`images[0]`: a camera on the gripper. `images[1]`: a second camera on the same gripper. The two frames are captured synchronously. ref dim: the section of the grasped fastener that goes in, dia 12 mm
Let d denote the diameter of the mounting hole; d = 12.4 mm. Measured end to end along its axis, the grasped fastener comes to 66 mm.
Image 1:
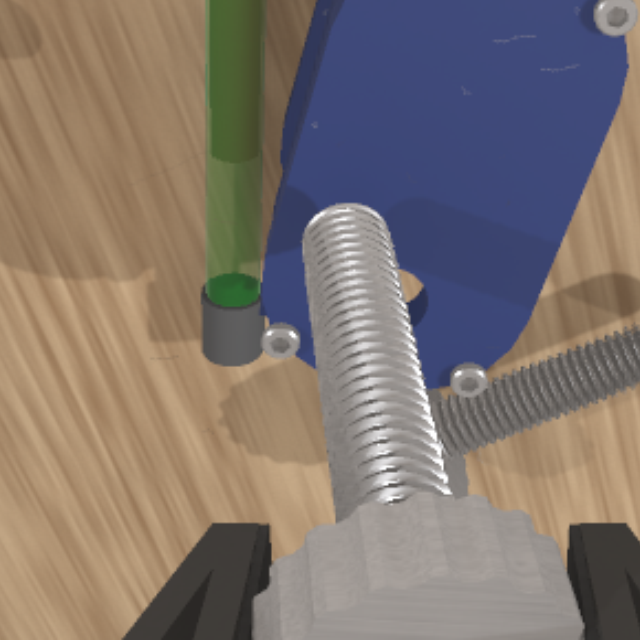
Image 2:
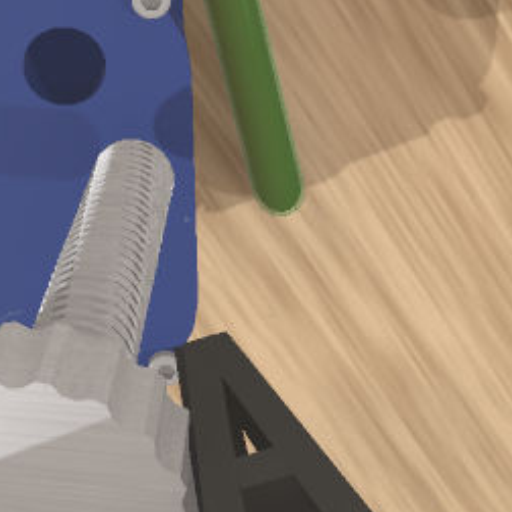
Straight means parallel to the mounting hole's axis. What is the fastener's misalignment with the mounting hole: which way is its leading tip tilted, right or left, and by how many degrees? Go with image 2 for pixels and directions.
Right, 7.1 degrees

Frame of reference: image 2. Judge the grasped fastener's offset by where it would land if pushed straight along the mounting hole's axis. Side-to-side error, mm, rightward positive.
11.7 mm

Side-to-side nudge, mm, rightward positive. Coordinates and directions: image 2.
-11.7 mm

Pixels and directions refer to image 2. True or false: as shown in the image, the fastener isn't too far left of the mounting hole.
True

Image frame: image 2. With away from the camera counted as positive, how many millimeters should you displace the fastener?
-12.6 mm

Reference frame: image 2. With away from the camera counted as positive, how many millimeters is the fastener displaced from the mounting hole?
12.6 mm
